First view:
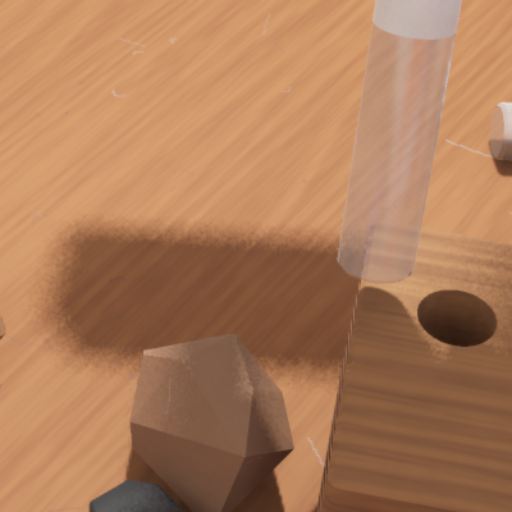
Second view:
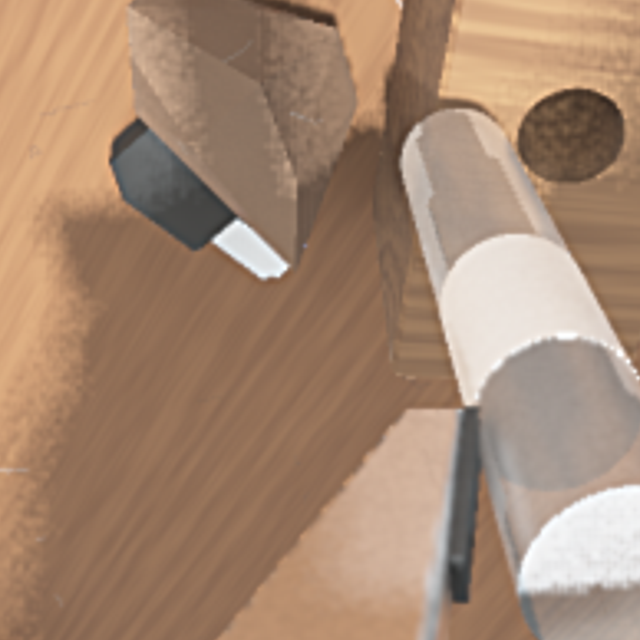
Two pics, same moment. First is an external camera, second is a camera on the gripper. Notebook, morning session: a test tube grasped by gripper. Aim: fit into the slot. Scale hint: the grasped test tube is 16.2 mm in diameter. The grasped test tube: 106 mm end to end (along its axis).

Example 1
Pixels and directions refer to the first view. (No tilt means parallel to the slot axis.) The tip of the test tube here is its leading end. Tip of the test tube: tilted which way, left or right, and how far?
3° to the right
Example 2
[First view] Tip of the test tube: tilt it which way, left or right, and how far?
3° to the left
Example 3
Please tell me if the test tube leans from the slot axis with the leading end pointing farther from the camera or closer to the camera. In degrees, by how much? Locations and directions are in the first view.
16° closer
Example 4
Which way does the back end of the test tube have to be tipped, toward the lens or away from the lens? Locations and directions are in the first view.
Toward the lens
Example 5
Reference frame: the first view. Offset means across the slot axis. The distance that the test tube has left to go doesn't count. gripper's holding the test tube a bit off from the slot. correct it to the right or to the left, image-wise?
to the right
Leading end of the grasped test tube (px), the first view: (375, 267)
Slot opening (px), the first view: (457, 317)
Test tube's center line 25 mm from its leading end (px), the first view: (392, 157)
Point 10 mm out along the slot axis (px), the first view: (466, 283)
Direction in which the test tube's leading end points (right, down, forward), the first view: [-0.09, 0.86, 0.50]
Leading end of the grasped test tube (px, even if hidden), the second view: (456, 161)
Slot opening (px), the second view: (571, 137)
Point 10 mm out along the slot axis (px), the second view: (583, 173)
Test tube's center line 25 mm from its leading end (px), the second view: (479, 218)
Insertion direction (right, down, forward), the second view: [-0.19, -0.68, 0.71]
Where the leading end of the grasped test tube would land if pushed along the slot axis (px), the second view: (449, 124)
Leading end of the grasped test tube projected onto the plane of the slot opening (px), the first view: (367, 301)
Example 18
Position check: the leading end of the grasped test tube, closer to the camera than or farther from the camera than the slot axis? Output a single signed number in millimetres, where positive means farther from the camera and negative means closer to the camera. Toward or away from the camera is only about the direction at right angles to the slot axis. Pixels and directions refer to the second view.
-8
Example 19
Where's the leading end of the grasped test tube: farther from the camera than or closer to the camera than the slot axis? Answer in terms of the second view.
Closer
